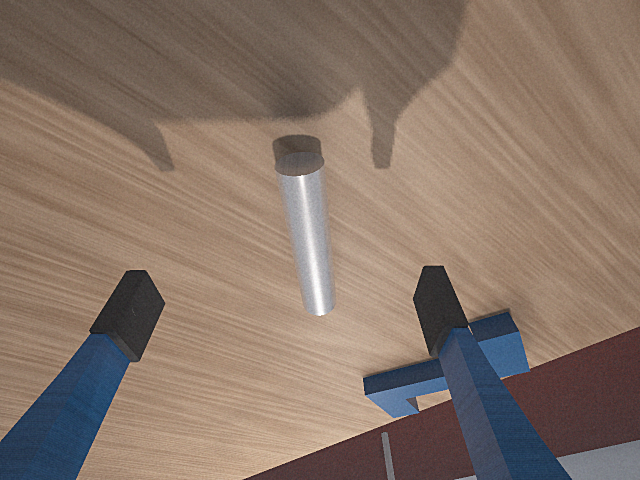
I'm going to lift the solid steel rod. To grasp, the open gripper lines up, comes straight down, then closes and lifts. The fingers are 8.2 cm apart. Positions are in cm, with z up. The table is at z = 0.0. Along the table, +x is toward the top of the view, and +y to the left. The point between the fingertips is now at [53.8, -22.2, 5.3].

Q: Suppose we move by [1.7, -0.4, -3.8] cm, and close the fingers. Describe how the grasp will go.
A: It slips out of the fingers as they lift.

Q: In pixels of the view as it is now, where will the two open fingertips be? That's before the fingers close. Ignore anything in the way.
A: [192, 176] and [412, 173]

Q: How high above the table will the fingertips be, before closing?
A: 1.5 cm
